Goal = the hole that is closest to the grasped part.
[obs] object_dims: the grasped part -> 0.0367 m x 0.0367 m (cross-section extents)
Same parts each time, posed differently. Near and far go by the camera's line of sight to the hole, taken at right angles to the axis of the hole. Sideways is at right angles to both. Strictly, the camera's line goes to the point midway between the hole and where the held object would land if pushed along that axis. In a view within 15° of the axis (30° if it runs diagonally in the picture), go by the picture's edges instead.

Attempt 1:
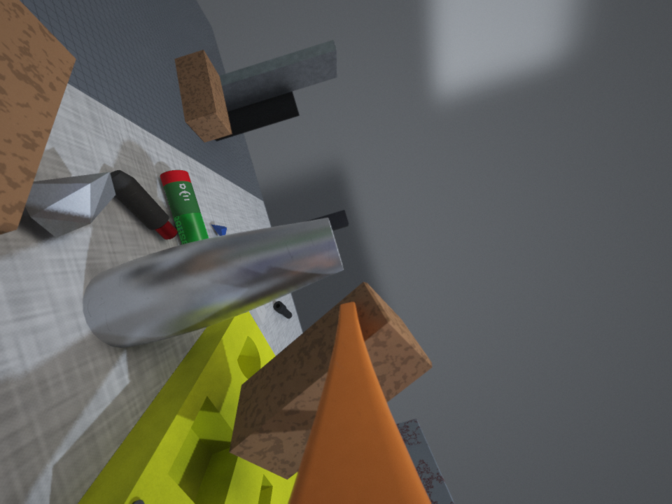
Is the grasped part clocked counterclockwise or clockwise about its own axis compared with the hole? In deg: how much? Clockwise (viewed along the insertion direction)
Counterclockwise, 7°

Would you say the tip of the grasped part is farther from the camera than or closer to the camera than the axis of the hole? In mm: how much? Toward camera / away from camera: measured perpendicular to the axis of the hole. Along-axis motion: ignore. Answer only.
Farther, 4.3 mm

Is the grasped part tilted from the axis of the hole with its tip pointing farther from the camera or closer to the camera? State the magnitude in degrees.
Farther, 11°

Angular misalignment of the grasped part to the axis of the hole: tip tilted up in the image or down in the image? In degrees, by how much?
Down, 14°

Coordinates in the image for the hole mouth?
(211, 455)

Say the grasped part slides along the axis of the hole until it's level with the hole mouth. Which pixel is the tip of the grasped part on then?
(216, 447)

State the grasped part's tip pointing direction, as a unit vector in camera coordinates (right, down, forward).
[-0.75, 0.65, 0.10]

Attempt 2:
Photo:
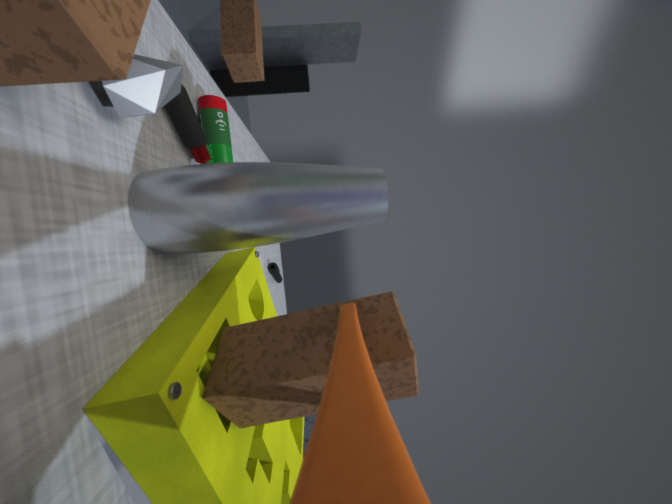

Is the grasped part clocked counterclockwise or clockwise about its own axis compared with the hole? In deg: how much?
Counterclockwise, 17°

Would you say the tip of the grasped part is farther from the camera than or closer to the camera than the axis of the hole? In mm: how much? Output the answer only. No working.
Closer, 1.4 mm

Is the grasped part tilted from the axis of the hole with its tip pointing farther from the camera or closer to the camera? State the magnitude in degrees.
Farther, 5°

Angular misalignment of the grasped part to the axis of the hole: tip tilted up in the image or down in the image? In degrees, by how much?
0°

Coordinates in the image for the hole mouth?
(226, 370)

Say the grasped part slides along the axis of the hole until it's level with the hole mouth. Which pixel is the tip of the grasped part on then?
(225, 378)

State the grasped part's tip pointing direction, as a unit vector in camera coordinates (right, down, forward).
[-0.97, 0.23, 0.07]

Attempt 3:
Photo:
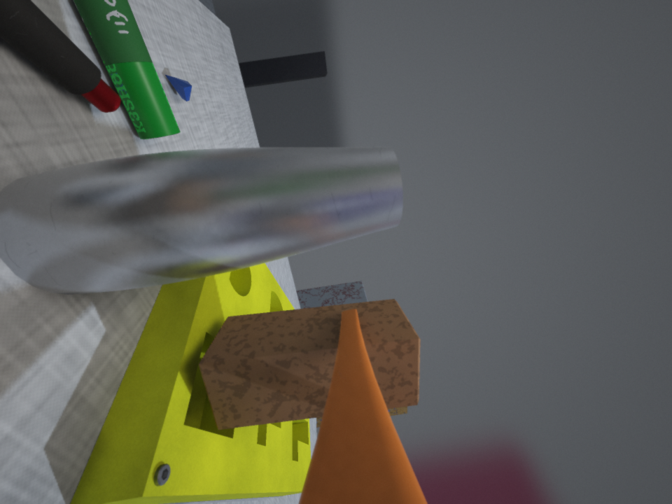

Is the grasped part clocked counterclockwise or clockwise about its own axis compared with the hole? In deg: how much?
Clockwise, 29°

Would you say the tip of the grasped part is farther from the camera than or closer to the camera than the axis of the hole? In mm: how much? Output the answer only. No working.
Closer, 7.8 mm

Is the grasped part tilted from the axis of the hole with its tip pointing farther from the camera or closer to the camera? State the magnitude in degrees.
Closer, 9°

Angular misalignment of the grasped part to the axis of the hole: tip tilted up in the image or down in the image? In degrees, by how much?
Up, 5°

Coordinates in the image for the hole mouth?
(219, 385)

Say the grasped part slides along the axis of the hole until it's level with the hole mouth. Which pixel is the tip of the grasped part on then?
(210, 370)

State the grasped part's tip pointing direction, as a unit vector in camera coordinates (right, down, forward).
[-0.99, 0.10, -0.05]

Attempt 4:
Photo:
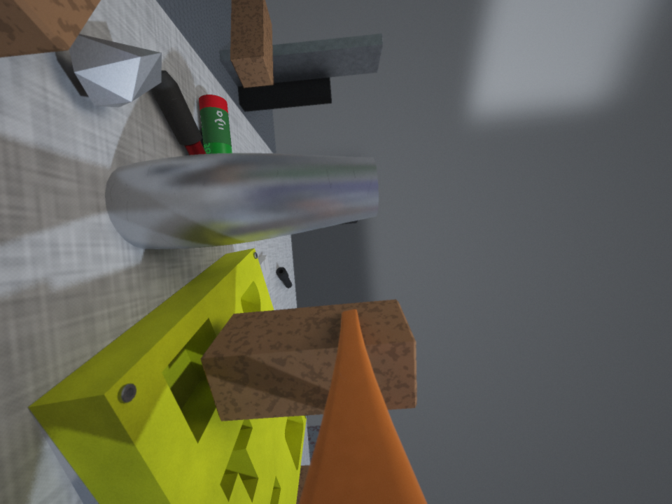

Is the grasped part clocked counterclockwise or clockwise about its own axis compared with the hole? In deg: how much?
0°

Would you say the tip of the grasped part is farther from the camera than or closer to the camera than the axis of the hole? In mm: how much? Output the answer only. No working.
Farther, 4.7 mm

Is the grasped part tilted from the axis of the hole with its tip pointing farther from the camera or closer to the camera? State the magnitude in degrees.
Closer, 3°

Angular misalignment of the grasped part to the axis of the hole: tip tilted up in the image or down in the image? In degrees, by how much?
Up, 5°

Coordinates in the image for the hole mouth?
(203, 374)

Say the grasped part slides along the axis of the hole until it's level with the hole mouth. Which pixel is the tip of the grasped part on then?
(209, 365)

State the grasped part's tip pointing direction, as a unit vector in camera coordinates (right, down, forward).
[-0.99, 0.10, 0.05]

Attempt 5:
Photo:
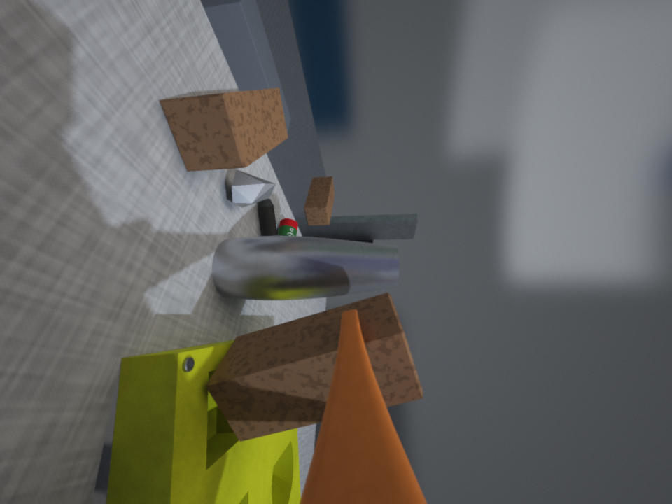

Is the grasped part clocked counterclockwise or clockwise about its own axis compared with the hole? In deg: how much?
Counterclockwise, 33°

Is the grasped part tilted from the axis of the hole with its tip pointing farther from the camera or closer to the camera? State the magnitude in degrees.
Farther, 6°

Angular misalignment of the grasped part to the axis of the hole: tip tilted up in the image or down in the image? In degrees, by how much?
Down, 9°

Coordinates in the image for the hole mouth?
(230, 404)

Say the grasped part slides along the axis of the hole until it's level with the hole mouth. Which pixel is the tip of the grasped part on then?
(229, 385)

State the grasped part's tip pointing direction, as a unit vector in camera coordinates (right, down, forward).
[-0.94, 0.30, 0.13]

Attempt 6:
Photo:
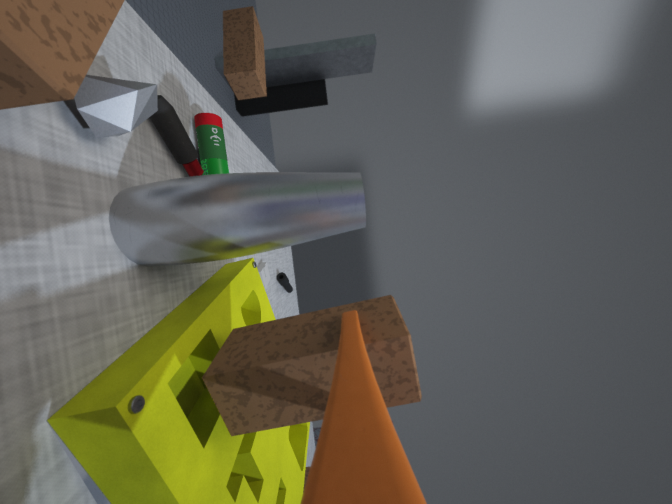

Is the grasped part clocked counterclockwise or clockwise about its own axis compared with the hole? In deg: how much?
0°

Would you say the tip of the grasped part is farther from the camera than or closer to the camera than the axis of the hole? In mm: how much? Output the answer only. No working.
0.0 mm

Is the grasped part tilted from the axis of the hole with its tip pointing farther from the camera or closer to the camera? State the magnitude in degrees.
0°

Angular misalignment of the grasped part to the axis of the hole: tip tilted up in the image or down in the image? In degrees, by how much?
0°

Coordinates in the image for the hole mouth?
(207, 383)

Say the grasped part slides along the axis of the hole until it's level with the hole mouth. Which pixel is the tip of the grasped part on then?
(207, 383)

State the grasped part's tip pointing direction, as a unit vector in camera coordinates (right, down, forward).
[-0.97, 0.23, 0.07]

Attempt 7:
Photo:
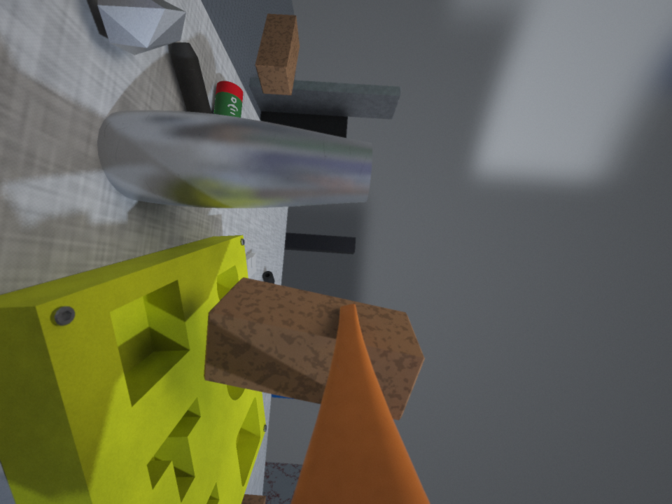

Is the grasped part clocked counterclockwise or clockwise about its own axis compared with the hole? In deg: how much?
Counterclockwise, 7°

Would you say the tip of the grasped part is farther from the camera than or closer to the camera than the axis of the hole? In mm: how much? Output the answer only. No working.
Farther, 10.8 mm

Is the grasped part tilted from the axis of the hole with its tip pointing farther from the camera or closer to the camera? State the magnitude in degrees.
Closer, 7°

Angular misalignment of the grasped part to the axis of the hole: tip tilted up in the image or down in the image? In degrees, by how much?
Up, 14°

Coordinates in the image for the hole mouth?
(157, 334)

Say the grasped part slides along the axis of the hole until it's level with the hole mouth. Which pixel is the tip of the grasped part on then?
(173, 325)

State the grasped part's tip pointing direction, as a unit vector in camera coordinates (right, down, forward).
[-0.98, -0.22, -0.02]

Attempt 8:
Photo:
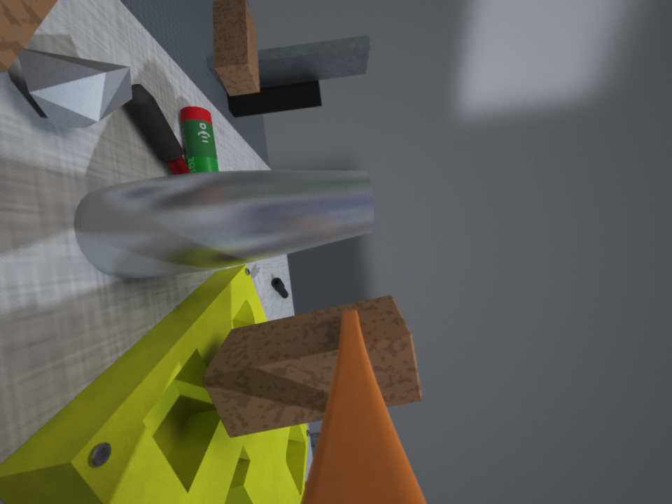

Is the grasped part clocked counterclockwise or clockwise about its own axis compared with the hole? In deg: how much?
0°

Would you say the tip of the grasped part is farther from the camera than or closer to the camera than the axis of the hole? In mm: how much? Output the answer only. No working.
Farther, 12.8 mm

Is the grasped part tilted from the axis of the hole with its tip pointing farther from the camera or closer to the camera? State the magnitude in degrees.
Closer, 1°

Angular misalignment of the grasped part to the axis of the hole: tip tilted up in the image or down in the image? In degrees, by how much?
Up, 1°

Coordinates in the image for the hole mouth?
(192, 412)

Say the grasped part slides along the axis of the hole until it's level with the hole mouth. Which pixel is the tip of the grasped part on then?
(208, 383)

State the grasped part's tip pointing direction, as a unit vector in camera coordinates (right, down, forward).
[-0.97, 0.22, 0.05]
